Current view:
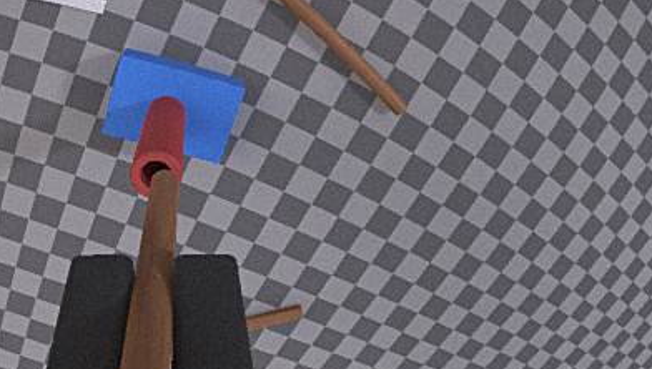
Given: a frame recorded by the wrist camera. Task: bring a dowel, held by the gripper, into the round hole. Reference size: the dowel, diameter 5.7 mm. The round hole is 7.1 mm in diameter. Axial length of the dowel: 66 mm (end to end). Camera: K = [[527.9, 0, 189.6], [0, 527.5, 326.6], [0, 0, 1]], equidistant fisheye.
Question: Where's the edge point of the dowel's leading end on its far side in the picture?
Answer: (163, 195)

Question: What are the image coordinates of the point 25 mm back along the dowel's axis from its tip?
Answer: (158, 239)

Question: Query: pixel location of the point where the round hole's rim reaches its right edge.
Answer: (171, 178)

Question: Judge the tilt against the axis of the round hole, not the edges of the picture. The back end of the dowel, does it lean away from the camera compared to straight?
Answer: No

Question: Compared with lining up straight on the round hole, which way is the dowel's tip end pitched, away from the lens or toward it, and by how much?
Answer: Away from the lens, 2°

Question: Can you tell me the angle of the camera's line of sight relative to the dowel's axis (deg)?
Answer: 22

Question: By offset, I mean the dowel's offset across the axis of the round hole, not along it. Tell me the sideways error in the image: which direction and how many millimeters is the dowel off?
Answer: Right, 2.1 mm

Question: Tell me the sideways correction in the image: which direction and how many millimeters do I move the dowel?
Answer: Left, 2.1 mm

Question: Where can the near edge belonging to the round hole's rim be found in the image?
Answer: (157, 161)

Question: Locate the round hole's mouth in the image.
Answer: (155, 176)

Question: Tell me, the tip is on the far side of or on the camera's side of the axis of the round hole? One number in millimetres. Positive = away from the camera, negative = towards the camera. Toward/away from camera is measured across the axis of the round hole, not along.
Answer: -3.0

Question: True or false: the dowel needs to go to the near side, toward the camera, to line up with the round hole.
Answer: False

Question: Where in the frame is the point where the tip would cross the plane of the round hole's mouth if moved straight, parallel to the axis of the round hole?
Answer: (167, 165)

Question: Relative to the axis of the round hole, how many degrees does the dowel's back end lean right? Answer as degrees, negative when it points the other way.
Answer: 0

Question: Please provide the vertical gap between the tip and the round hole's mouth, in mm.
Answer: 9.9

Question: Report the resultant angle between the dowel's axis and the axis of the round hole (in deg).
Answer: 2
